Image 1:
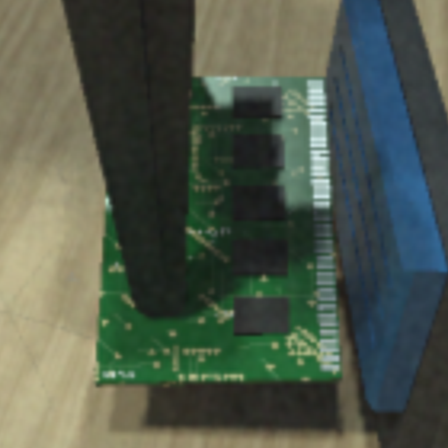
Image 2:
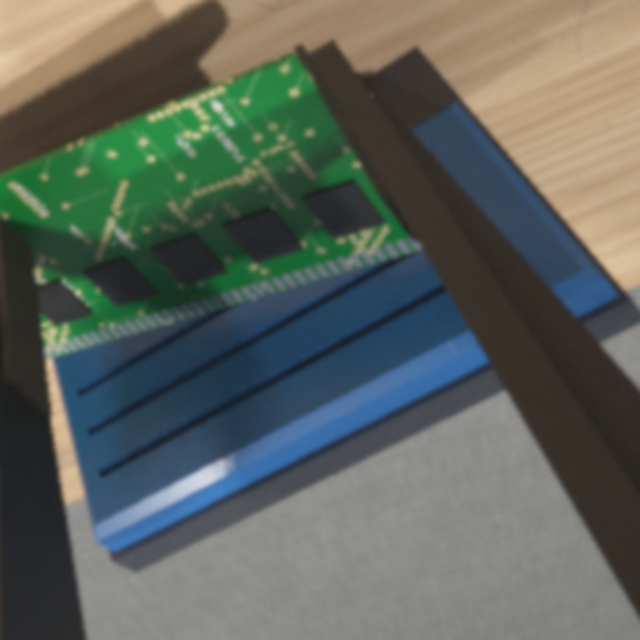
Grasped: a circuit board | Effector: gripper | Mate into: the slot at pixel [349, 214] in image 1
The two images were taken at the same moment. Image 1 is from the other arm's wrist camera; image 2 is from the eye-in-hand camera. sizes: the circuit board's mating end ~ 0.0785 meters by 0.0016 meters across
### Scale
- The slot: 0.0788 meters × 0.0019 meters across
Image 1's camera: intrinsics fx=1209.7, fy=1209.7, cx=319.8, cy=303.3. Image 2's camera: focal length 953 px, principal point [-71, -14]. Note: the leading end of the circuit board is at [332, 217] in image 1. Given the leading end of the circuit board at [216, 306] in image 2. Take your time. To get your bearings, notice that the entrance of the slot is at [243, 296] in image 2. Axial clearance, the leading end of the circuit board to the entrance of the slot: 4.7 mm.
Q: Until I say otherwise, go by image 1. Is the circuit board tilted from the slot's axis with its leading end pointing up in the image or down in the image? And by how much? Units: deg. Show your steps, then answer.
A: Leading end at [332, 217]
30 mm back along its center line: [192, 219]
If it were straight, that would be at [193, 211]
The difference has a component of 8.0 px down in the image
At about 4.71 px/mm, that's 8.0 / 4.71 = 1.7 mm
Its rear end leans asin(1.7 / 30) = 3° that way, so its leading end points up in the image
Answer: Up, 3°

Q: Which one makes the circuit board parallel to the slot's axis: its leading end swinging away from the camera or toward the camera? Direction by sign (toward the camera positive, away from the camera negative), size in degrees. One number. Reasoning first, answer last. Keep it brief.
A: If it were straight, the circuit board would be seen about 79° from end-on
It's seen about 86° from end-on
Its rear end leans 86 - 79 = 7° away from the camera, so its leading end points toward the camera
Answer: -7

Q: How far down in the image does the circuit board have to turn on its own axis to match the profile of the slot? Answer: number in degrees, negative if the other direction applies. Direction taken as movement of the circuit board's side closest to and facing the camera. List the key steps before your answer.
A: Across its leading end, its midline runs from [325, 84] to [341, 372]
Matched to the slot, that would run from [323, 112] to [343, 347]
So it's rolled about 13° down in the image
Answer: -13

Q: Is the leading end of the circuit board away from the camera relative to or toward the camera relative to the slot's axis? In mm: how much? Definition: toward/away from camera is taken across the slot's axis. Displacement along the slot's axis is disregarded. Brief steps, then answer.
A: Image 1: leading end at [332, 217], slot at [349, 214]
Image 2: leading end at [216, 306], slot at [243, 296]
Let g be the gap along the axis, d the offset away from image 1's camera, and s the offset downward in image 1
s ≈ 1.0 mm
In image 1 it looks 3.7 mm out along the axis: 0.98 g + 0.21 d = 3.7
In image 2 it looks 4.5 mm across the axis (down is positive): -0.95 d + 0.3 s = 4.5
Solving: g = 4.7 mm, d = -4.4 mm
Answer: Toward, 4.4 mm

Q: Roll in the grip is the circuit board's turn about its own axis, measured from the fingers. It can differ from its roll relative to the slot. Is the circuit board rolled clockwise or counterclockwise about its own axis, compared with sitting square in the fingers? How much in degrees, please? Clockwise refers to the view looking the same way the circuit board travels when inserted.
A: Clockwise, 11°

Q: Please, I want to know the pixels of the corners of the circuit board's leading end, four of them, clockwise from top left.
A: [325, 82], [341, 370], [341, 374], [324, 87]

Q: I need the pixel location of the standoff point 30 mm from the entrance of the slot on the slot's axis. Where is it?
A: [213, 207]

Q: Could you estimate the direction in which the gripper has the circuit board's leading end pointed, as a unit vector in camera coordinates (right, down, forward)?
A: [1.00, -0.02, 0.05]

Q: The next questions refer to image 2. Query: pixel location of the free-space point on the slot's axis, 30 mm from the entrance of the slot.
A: [156, 225]

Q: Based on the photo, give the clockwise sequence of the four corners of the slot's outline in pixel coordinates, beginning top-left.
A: [82, 385], [422, 186], [428, 194], [84, 393]

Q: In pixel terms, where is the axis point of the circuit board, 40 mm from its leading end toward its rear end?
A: [96, 179]

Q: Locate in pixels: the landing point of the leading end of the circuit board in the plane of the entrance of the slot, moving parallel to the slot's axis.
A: [229, 316]

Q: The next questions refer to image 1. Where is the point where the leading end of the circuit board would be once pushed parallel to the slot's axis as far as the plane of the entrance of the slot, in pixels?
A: [353, 218]
